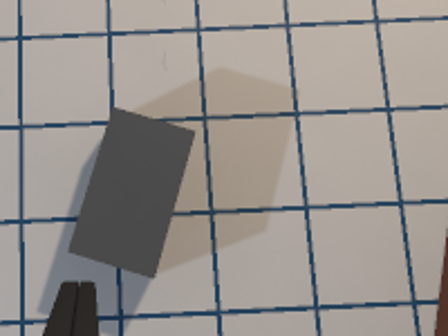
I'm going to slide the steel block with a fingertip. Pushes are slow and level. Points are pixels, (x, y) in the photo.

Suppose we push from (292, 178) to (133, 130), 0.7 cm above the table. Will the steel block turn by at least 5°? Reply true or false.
true
